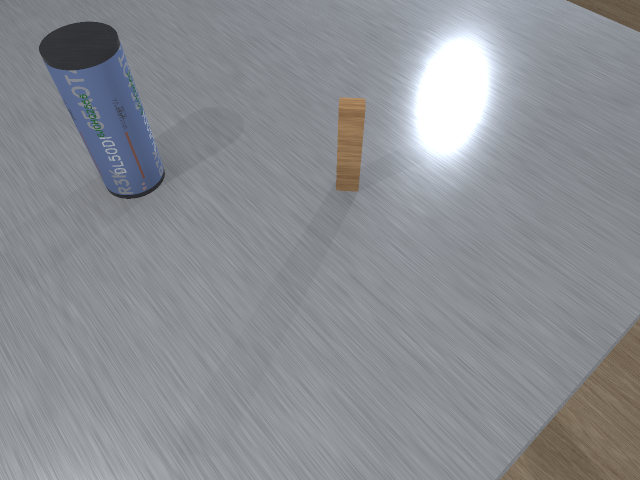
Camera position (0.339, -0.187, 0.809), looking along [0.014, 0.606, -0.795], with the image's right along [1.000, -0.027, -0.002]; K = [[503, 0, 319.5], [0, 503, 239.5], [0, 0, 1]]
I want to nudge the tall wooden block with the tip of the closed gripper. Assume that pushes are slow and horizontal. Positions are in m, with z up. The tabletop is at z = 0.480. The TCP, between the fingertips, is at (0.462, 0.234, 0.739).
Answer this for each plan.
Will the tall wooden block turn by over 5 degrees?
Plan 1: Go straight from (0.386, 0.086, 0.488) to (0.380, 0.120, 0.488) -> Yes
